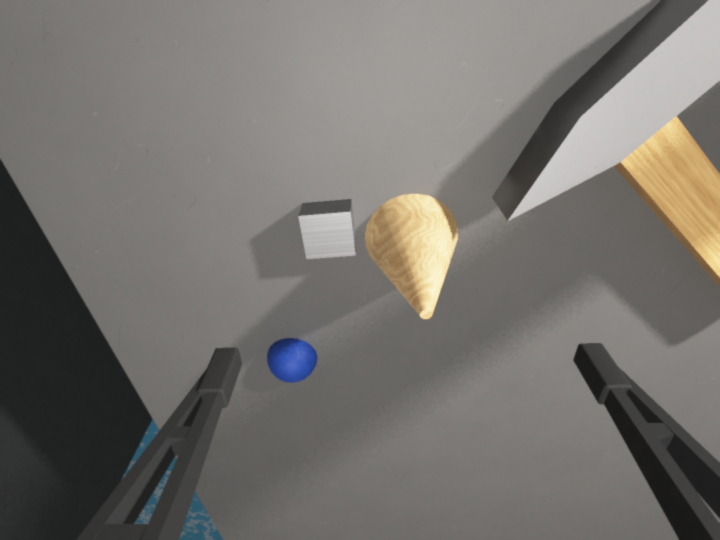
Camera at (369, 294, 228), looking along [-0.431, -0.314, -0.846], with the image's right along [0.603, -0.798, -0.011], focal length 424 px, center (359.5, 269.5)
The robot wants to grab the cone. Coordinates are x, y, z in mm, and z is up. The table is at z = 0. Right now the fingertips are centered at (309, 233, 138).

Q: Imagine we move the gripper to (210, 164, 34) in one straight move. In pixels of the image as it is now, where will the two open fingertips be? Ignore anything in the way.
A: (301, 379) and (448, 377)

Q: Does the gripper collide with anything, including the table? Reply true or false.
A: false

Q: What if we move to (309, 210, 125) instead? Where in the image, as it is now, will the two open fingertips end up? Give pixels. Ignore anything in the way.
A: (311, 359) and (602, 355)

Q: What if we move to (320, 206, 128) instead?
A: (340, 349) and (645, 345)
